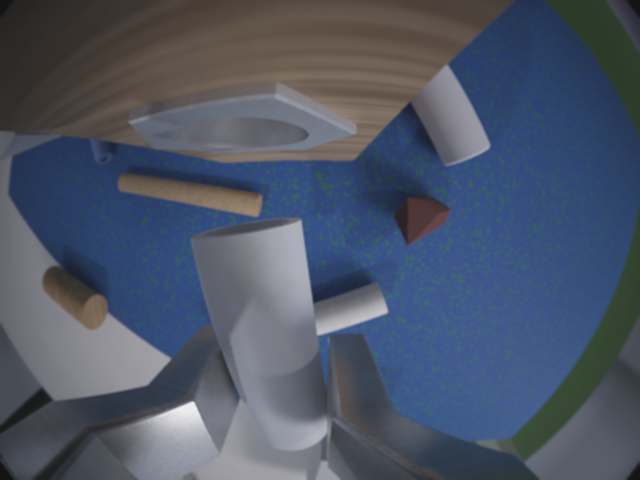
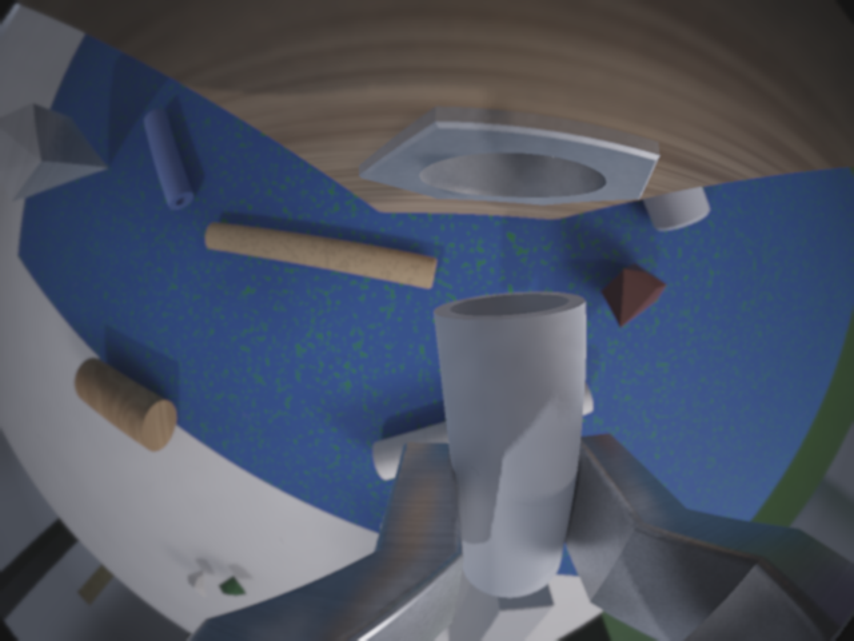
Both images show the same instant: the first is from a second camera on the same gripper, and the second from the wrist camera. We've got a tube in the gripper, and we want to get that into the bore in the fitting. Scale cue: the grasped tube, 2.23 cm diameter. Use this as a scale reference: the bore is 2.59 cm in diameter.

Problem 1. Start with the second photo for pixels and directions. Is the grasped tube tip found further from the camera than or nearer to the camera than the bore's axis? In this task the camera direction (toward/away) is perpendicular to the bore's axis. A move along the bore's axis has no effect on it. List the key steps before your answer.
The second photo: tip at (509, 303), bore at (513, 180)
The first photo: tip at (245, 227), bore at (240, 136)
Let g be the gap along the axis, d the offset away from the second photo's camera, and s the offset to the right in the second photo
s ≈ -0.1 mm
In the second photo it looks 17.5 mm out along the axis: 0.97 g + 0.23 d = 17.5
In the first photo it looks 1.1 mm across the axis (right is positive): 0.56 d + 0.83 s = 1.1
Solving: g = 17.5 mm, d = 2.1 mm
Answer: further

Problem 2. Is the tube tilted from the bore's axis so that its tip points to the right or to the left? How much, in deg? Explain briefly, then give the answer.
Tip at (509, 303)
50 mm back along its center line: (512, 539)
If it were straight, that would be at (480, 540)
The difference has a component of 31.4 px to the right
At about 4.66 px/mm, that's 31.4 / 4.66 = 6.7 mm
Its tail end leans asin(6.7 / 50) = 8° that way, so its tip points to the left
Answer: left, 8 degrees
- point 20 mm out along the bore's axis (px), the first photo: (240, 241)
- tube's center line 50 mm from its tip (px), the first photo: (288, 406)
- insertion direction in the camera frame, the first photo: [0.02, -0.98, -0.21]
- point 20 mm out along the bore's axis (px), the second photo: (508, 322)
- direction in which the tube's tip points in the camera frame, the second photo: [-0.12, -0.97, -0.19]
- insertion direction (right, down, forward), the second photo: [0.02, -0.98, -0.21]
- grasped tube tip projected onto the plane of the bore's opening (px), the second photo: (512, 184)
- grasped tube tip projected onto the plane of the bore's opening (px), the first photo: (245, 138)
